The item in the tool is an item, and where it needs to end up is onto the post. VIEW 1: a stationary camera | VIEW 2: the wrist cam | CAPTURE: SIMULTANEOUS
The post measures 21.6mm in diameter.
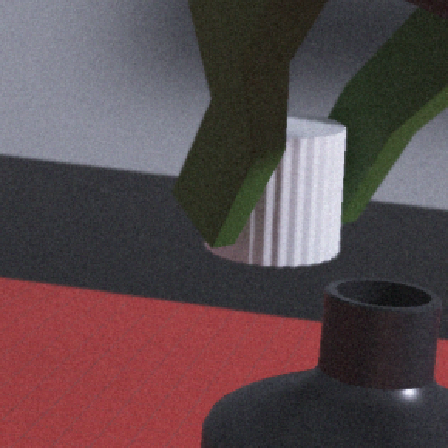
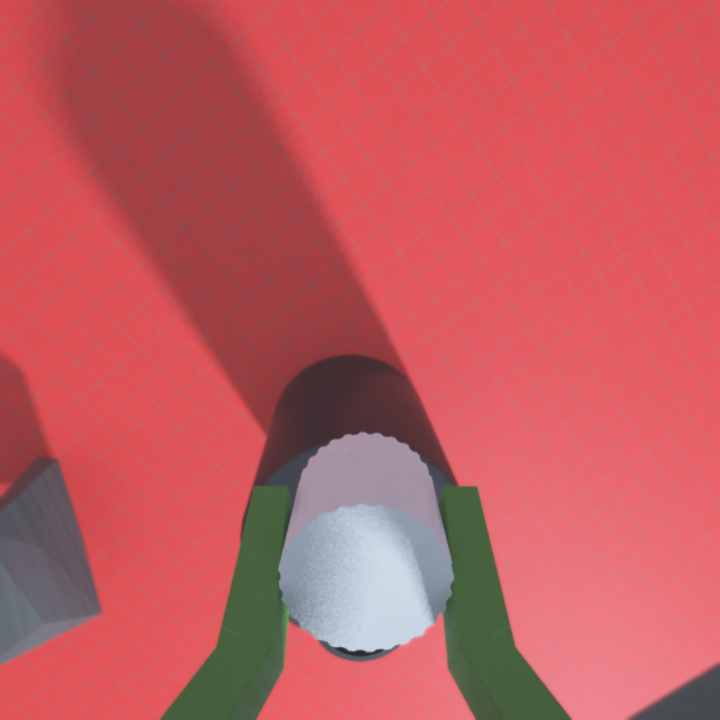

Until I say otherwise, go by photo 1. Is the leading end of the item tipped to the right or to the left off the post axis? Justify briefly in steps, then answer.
Leading end at (271, 246)
10 mm back along its center line: (274, 198)
If it were straight, that would be at (276, 198)
The difference has a component of 1.8 px to the left
At about 4.99 px/mm, that's 1.8 / 4.99 = 0.4 mm
Its back end leans asin(0.4 / 10) = 2° that way, so its leading end points to the right
So: right
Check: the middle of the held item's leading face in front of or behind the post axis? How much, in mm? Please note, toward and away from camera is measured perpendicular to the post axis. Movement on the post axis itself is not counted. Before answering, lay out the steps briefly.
Photo 1: leading end at (271, 246), post at (383, 293)
Photo 2: leading end at (365, 494), post at (362, 623)
Let g be the gap along the axis, d the offset away from photo 1's camera, and s the offset to the right in photo 1
s ≈ -22.3 mm
In photo 1 it looks 6.7 mm out along the axis: 0.97 g + 0.26 d + 0.01 s = 6.7
In photo 2 it looks 2.3 mm across the axis (right is positive): 0.74 d + 0.67 s = 2.3
Solving: g = 0.9 mm, d = 23.3 mm
So: behind, 23.3 mm
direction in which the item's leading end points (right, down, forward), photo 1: [-0.04, 0.98, 0.21]
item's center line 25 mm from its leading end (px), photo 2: (365, 580)
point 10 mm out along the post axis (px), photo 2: (365, 661)
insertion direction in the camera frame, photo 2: [-0.06, -0.28, 0.96]
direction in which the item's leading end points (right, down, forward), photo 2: [0.00, -0.28, 0.96]
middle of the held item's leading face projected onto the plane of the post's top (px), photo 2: (365, 492)
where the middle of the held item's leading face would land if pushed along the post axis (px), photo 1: (271, 250)
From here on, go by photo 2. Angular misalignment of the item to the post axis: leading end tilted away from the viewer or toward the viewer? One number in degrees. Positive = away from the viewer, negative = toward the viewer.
0
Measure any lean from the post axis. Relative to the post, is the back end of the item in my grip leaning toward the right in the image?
No
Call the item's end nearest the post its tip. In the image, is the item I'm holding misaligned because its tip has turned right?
Yes
